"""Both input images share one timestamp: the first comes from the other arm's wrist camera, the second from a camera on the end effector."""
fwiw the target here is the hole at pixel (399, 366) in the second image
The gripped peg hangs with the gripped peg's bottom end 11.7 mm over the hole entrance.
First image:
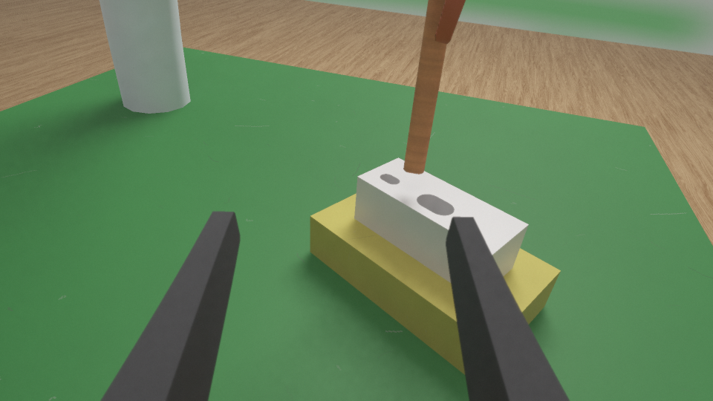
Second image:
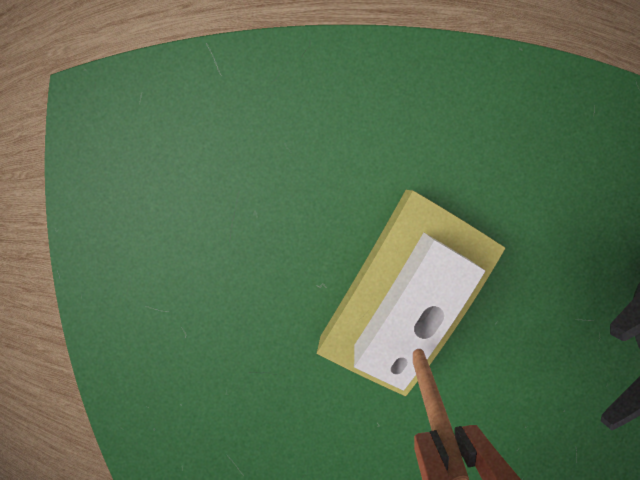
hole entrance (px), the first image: (389, 179)
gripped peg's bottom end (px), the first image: (413, 171)
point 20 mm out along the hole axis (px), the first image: (394, 144)
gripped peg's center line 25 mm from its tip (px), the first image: (421, 122)
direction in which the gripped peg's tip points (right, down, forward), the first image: [-0.07, 0.82, 0.57]
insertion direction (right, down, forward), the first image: [-0.07, 0.82, 0.57]
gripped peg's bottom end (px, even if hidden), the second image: (418, 356)
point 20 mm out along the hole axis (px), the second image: (403, 386)
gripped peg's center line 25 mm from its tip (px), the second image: (426, 383)
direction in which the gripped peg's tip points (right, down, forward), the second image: [0.10, -0.17, 0.98]
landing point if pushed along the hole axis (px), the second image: (414, 346)
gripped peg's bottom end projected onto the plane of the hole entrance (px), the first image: (410, 191)
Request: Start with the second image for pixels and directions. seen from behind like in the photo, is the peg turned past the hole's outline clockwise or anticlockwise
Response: anticlockwise
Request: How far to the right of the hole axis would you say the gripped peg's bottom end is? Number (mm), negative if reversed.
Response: 11
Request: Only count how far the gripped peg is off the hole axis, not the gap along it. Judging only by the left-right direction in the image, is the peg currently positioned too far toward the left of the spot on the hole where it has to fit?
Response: No
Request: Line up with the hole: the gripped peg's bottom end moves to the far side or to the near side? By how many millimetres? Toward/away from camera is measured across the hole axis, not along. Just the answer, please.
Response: 9 mm to the far side
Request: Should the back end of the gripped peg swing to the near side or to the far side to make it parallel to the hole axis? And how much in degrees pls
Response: 0°
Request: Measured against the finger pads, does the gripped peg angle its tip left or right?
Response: right
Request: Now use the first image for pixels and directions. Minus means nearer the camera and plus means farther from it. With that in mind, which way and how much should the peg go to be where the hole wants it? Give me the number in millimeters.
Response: +9 mm
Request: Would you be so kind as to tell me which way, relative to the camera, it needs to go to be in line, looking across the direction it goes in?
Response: Away from the camera
